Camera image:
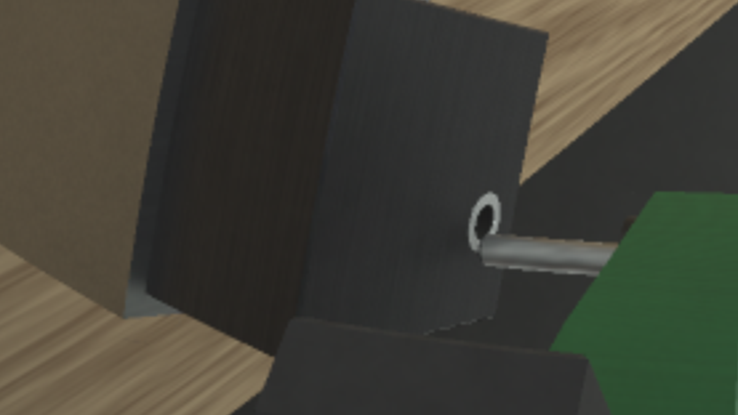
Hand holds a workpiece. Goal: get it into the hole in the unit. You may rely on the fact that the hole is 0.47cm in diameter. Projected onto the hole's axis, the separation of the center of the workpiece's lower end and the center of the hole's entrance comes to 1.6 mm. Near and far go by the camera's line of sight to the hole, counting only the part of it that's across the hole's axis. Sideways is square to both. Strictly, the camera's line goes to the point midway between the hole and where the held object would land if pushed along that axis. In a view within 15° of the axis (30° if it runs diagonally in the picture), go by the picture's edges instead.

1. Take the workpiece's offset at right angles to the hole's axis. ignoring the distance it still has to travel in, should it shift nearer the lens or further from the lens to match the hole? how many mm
further from the lens, 1.7 mm

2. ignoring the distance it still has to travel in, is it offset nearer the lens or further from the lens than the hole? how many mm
nearer the lens, 1.7 mm

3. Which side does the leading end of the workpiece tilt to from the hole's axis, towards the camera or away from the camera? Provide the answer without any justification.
Towards

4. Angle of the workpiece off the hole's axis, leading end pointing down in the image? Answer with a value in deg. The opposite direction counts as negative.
+11

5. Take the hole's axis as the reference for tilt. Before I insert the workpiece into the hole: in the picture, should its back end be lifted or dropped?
Dropped

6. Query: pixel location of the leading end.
[482, 249]

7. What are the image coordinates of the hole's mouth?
[484, 222]

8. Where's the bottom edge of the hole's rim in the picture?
[479, 240]

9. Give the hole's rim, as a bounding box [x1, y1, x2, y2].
[474, 204, 493, 240]

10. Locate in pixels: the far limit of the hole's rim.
[492, 224]

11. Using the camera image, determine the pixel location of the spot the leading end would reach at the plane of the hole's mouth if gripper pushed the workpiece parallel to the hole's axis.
[470, 245]
